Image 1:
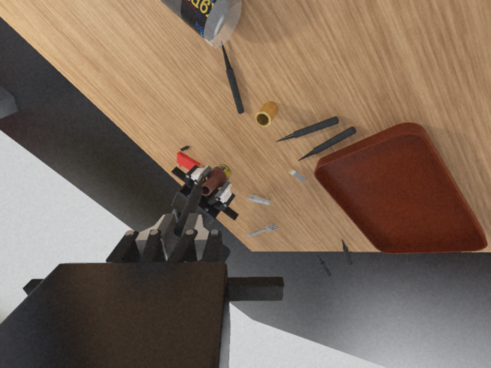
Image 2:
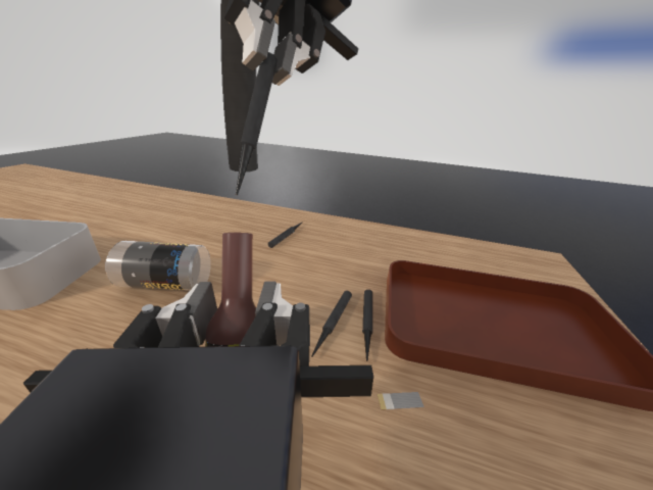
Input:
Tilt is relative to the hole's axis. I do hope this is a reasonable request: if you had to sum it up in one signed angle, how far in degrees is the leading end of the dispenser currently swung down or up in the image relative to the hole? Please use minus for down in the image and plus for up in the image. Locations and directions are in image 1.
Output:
+8°
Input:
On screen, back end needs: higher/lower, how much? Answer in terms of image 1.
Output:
Higher, 8°
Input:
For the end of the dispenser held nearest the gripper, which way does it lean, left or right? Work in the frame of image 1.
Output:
right
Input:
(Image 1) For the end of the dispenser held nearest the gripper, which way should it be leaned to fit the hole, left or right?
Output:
left
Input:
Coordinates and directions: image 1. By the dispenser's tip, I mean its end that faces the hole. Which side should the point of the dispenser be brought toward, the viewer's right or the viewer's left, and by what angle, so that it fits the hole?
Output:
The viewer's right, 10°
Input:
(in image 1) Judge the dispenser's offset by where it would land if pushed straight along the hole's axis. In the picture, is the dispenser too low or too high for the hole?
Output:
It's too high in the picture.
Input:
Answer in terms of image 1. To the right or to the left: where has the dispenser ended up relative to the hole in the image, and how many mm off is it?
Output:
To the right, 10 mm
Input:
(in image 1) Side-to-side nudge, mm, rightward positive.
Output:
-10 mm
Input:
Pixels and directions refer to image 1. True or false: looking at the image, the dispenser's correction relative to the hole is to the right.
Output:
False
